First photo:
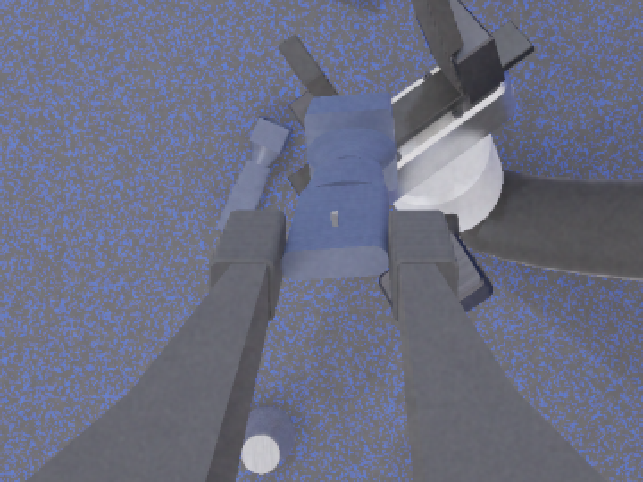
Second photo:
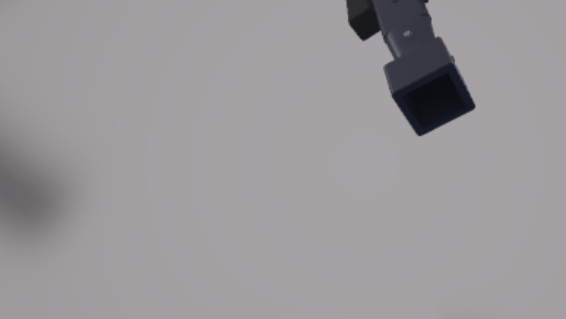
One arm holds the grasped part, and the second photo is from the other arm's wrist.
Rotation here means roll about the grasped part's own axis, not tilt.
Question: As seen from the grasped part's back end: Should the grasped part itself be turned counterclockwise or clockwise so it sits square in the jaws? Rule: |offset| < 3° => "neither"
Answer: Clockwise
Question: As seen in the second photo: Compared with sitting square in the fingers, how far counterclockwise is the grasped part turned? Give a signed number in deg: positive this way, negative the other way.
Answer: -5.0
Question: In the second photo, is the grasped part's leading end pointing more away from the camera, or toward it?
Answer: Toward
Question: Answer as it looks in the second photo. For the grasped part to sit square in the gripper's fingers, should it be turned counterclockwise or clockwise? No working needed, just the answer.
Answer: Counterclockwise
